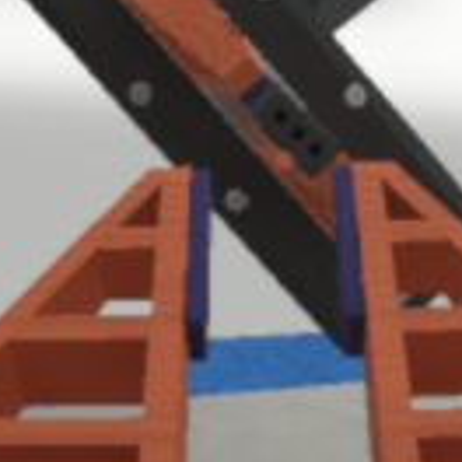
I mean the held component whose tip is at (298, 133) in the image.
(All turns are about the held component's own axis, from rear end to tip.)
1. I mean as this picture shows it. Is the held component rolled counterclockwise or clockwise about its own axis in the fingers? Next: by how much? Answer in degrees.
6 degrees counterclockwise
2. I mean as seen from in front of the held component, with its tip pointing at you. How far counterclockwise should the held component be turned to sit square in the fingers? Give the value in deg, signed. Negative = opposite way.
-6
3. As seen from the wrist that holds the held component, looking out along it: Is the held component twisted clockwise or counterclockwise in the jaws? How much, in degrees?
6 degrees clockwise
